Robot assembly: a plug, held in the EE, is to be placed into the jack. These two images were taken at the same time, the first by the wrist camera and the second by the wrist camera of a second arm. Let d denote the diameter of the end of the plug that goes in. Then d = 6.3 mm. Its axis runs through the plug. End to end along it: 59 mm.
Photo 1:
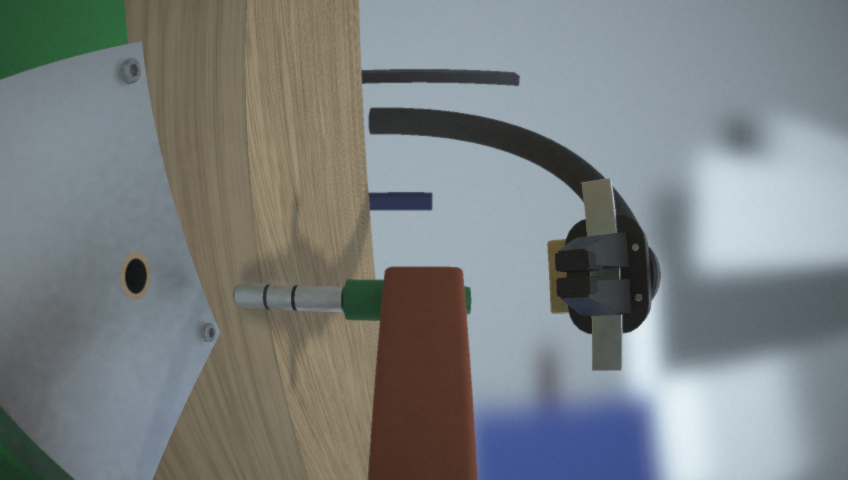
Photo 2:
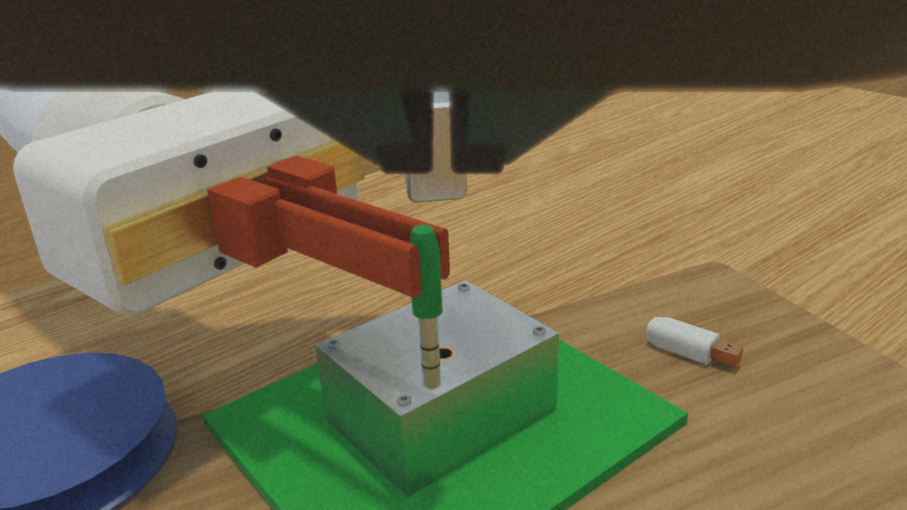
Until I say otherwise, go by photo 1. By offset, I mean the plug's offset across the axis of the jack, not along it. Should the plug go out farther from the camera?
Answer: No

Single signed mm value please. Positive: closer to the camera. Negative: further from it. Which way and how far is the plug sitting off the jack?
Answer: -31.0

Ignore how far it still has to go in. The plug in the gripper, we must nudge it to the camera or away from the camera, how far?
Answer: To the camera, 31.0 mm.

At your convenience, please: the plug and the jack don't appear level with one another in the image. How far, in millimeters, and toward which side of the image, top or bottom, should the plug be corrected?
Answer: Toward the top, 2.8 mm

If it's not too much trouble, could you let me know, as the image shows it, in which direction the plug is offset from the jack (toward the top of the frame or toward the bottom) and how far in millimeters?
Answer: Toward the bottom of the frame, 2.8 mm
